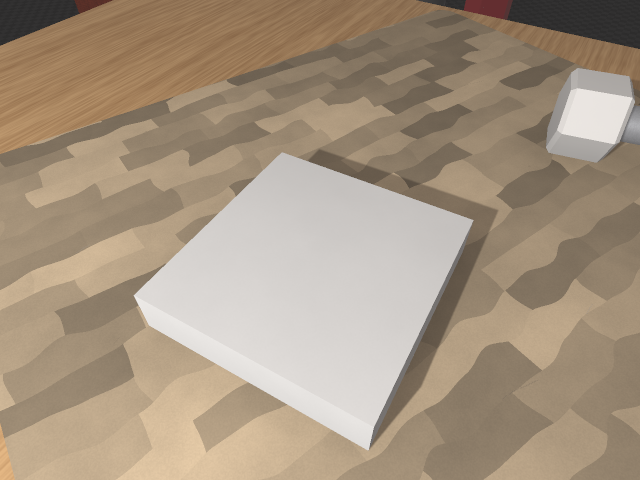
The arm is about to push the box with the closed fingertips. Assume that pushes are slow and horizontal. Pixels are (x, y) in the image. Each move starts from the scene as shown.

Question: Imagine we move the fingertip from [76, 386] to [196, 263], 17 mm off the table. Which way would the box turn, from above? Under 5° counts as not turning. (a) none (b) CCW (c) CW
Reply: c

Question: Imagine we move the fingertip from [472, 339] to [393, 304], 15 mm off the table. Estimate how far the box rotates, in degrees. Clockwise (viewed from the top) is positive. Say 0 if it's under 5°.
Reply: 0

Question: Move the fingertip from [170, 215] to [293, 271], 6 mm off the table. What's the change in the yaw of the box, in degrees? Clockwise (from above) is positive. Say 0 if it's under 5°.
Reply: 0

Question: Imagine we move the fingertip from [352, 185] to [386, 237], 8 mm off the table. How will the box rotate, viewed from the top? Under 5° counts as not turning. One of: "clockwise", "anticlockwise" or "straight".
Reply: clockwise

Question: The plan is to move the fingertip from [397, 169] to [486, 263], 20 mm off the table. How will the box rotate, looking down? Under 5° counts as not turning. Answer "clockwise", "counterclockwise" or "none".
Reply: clockwise

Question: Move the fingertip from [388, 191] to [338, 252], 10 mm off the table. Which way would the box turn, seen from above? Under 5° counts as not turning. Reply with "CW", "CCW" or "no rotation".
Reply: no rotation
